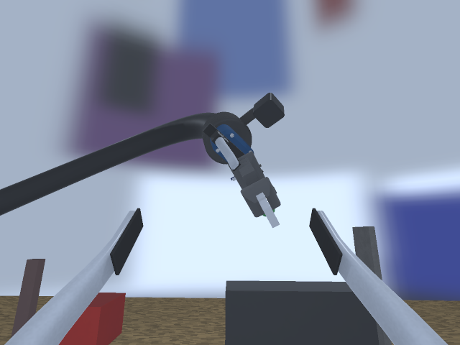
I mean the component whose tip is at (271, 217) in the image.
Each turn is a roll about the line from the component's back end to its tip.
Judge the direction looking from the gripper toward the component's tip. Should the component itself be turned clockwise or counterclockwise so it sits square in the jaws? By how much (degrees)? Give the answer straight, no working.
Clockwise, 18.8°

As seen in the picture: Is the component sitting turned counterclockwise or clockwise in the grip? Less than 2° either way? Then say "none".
Clockwise

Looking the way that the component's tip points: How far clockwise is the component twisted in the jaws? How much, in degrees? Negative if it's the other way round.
-18.8

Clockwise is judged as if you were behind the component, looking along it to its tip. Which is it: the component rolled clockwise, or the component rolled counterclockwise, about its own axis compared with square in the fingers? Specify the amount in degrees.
Counterclockwise, 18.8°

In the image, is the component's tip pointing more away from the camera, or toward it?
Toward
